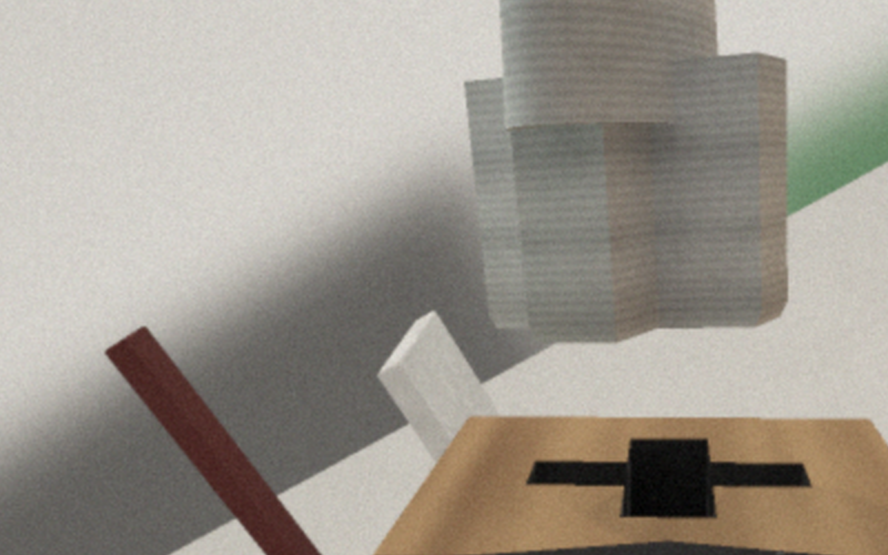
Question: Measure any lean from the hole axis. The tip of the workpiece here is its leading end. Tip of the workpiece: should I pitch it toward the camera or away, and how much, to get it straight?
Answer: Away, 2°

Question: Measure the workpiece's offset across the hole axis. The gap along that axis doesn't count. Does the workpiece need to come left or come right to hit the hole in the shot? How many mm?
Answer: Right, 2.0 mm

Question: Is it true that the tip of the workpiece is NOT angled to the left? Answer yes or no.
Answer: yes

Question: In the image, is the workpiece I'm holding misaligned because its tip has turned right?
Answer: Yes

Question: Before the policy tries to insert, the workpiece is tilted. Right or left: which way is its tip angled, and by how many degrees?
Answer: Right, 3 degrees
